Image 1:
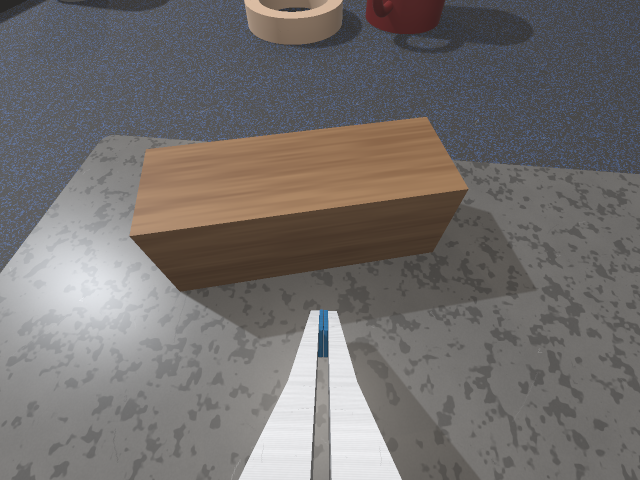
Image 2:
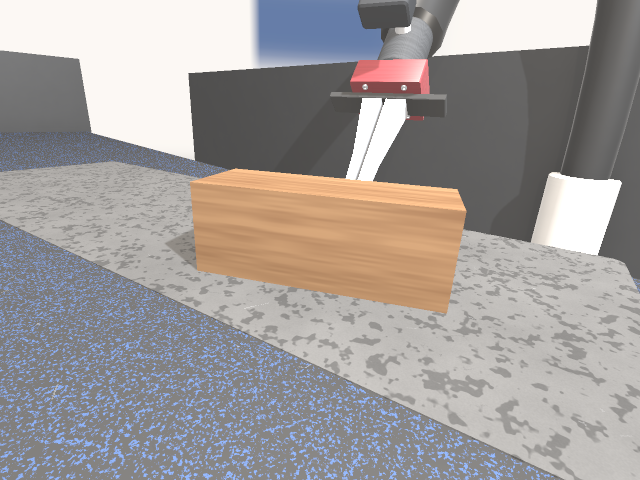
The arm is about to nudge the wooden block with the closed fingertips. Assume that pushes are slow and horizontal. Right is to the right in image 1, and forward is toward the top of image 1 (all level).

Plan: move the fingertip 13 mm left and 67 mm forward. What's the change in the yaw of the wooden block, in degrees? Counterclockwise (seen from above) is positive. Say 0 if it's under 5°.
0

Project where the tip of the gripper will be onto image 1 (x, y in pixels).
(300, 210)

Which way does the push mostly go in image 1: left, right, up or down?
up

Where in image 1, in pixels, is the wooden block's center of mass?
(302, 205)
